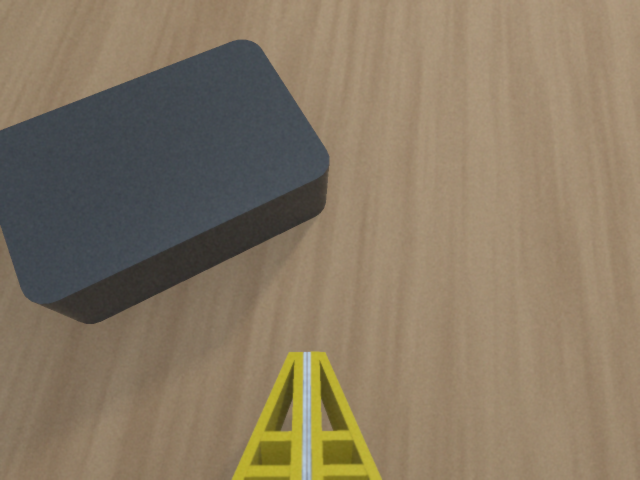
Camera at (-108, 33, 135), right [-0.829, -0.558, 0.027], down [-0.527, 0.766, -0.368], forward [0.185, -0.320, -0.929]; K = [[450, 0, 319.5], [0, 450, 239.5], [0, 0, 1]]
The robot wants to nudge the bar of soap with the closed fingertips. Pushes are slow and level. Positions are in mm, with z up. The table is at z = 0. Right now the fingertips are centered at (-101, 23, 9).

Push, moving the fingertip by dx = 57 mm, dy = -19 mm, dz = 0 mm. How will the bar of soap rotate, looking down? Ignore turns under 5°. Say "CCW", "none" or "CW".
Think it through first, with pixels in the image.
The push goes from (306, 368) to (189, 208).
In the image, it goes mostly up.
The center of mass is at (168, 177). Projected to the push's height, it's at (171, 182).
The push's line passes through the center of mass.
Pushing up, through the center of mass, slides it with almost no turn.
Answer: none

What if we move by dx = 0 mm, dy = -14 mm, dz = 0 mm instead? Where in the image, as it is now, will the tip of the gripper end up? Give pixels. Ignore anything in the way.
(335, 324)

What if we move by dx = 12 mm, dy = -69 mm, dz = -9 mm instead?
(393, 177)

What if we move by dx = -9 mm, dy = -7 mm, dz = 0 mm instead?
(350, 365)
